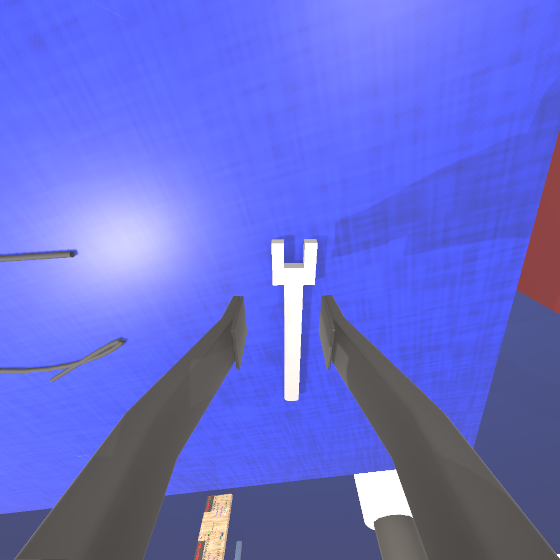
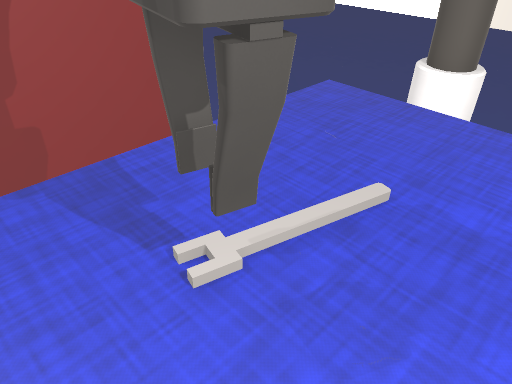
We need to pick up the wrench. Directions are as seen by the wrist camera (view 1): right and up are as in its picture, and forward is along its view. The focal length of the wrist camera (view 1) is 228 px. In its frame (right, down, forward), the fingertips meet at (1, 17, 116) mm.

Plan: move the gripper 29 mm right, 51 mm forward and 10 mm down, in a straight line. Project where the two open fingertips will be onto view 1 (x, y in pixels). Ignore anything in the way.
(295, 317) and (346, 317)

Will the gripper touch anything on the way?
No.

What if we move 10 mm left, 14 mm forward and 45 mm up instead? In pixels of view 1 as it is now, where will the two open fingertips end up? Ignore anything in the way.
(230, 232) and (297, 231)

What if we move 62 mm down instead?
(245, 436) and (319, 436)
